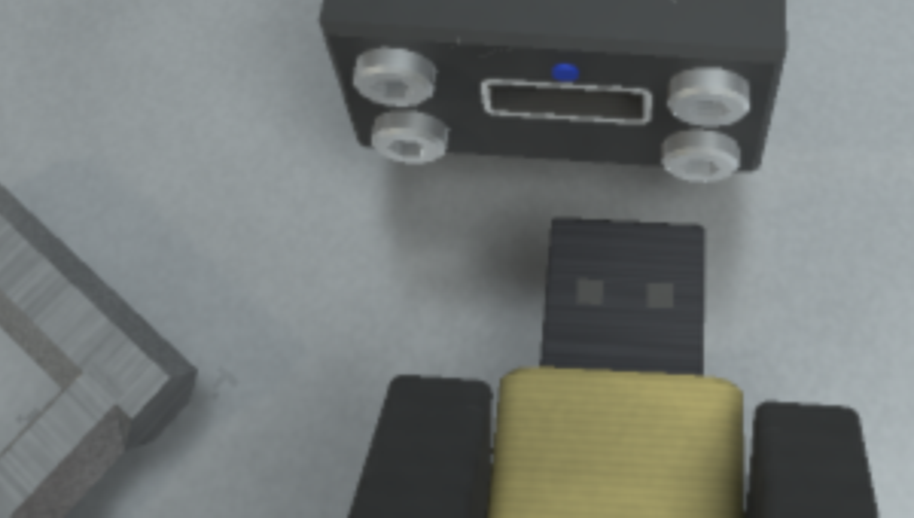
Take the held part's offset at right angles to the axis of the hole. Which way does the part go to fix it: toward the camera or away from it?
Toward the camera, 5.1 mm.
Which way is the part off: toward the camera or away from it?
Away from the camera, 5.1 mm.
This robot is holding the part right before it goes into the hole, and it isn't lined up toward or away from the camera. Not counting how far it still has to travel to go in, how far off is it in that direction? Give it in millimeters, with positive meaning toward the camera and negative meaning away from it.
-5.1 mm
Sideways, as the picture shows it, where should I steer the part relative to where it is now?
Further left
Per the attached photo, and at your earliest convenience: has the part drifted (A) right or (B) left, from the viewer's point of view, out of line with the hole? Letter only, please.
A
